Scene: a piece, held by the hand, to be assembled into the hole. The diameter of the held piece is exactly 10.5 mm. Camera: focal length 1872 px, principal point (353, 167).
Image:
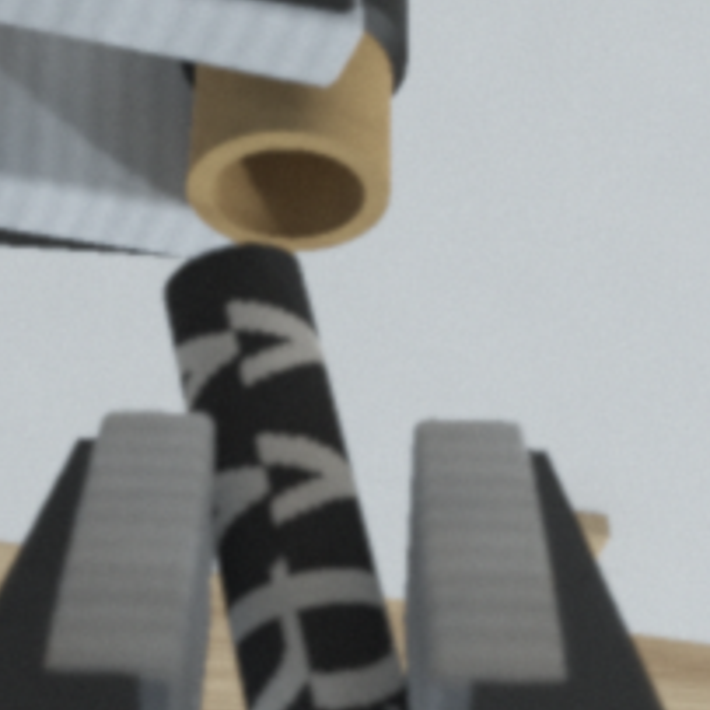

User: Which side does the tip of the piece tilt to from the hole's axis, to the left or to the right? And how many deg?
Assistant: 14 deg left
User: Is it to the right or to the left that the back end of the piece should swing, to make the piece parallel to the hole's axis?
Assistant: left
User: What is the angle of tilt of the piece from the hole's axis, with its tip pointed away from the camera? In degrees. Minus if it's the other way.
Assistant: -1
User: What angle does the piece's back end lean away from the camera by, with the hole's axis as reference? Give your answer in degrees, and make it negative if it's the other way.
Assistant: 1
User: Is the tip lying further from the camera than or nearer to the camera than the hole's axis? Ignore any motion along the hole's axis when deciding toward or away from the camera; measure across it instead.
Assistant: nearer
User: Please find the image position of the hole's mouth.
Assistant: (288, 194)
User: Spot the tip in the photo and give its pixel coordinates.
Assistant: (231, 278)
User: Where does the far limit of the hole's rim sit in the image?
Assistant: (285, 238)
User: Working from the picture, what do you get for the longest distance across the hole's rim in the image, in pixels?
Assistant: 154
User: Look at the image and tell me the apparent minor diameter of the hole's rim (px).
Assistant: 91
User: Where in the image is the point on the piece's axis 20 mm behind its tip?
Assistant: (287, 524)
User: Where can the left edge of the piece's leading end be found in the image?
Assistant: (164, 289)
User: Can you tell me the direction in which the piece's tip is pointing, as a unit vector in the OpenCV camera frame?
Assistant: [-0.22, -0.80, 0.55]
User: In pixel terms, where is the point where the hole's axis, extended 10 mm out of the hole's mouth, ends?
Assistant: (284, 300)
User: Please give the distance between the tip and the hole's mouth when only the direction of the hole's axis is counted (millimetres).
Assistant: 11.7
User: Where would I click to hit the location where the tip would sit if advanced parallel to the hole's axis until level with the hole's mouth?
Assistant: (239, 152)
